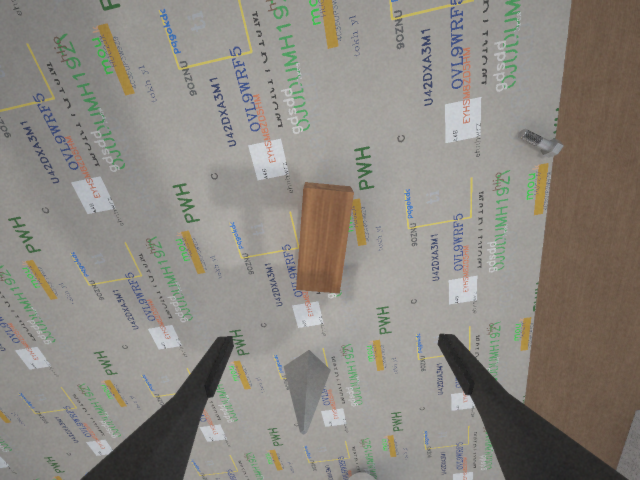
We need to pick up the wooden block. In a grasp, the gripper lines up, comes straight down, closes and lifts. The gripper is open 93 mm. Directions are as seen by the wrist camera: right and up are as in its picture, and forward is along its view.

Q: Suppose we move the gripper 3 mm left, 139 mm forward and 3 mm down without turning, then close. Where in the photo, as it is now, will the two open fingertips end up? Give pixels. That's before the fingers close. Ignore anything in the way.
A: (276, 290) and (372, 289)

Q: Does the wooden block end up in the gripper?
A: No.

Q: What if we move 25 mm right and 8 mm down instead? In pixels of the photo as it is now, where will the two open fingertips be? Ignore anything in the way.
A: (287, 358) and (492, 356)

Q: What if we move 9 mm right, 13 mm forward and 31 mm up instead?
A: (259, 268) and (444, 266)
